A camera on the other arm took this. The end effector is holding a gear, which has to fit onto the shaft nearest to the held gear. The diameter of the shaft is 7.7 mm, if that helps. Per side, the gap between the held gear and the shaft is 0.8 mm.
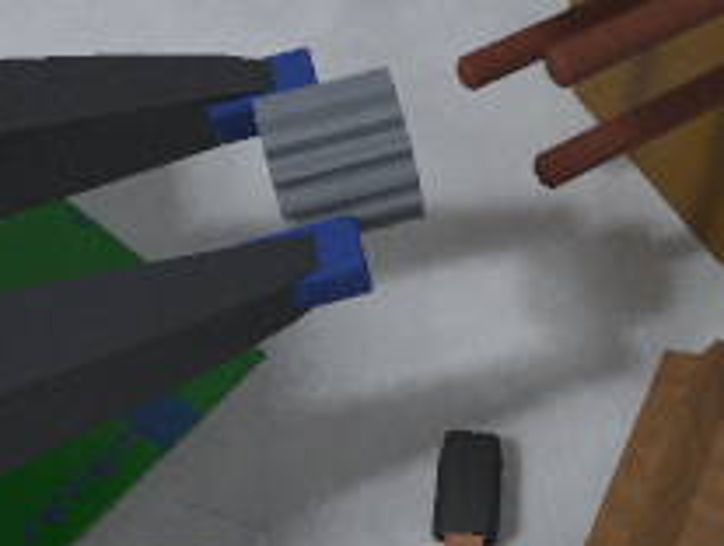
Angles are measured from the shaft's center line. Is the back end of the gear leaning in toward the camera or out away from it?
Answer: away
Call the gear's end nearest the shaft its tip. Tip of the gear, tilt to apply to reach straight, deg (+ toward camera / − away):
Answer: -13°
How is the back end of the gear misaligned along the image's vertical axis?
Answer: Tilted up
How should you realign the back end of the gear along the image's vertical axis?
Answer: Tilt it down
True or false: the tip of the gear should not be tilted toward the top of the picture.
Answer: False
